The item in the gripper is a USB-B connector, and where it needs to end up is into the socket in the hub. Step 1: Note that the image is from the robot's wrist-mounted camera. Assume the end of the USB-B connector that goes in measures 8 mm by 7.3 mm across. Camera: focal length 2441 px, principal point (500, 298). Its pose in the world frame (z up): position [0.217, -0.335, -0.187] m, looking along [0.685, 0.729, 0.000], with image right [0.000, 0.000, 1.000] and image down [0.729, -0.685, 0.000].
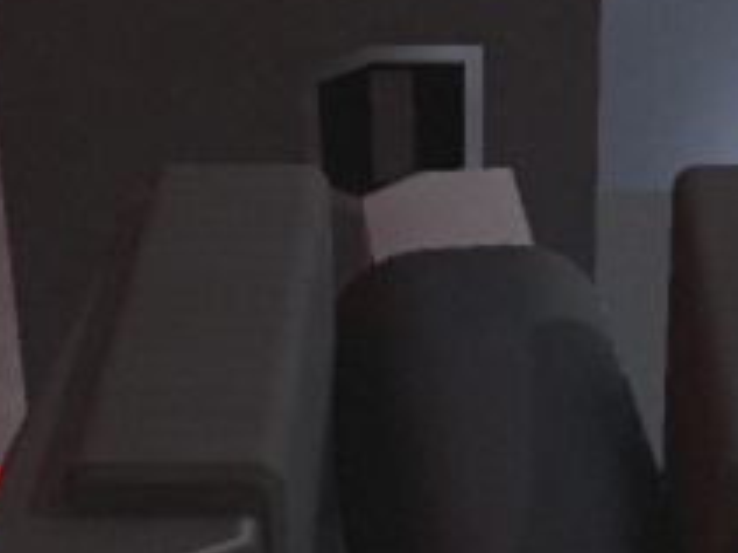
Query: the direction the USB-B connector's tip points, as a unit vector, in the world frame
[0.25, 0.96, -0.13]
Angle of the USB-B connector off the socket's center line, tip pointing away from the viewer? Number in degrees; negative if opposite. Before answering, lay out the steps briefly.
If it were straight, the USB-B connector would be seen about 28° from end-on
It's seen about 28° from end-on
Its back end leans 28 - 28 = 0°
Final answer: 0
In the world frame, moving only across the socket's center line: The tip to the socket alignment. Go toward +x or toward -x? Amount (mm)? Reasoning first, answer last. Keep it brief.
Move to the right ≈ -2.7 mm, along [0.08, -0.02, 1.00]
Move away from the viewer ≈ -2.1 mm, along [0.97, -0.24, -0.08]
x: -2.7 × 0.08 + -2.1 × 0.97 = -2.3 mm
Final answer: 2.3 mm -x
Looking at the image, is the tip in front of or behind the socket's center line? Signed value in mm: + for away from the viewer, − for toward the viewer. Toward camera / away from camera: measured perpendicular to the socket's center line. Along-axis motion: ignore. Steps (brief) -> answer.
Tip at (437, 241), socket at (392, 134)
Gap along the axis ≈ 7.7 mm
Pushed straight in, it lands at (440, 173)
Its miss has a component of 35.7 px away from the viewer
Scale that way ≈ 17.17 px/mm
Offset = 35.7 / 17.17 = 2.1 mm
Final answer: +2.1
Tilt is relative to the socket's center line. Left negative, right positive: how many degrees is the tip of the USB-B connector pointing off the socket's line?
-7°
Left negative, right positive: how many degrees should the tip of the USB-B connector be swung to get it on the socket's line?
7°
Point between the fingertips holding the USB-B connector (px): (500, 401)
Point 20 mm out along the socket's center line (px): (375, 323)
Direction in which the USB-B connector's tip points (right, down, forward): [-0.13, -0.48, 0.87]
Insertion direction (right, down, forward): [0.00, -0.49, 0.87]
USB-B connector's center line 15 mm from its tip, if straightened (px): (429, 398)
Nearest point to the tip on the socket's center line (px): (386, 200)
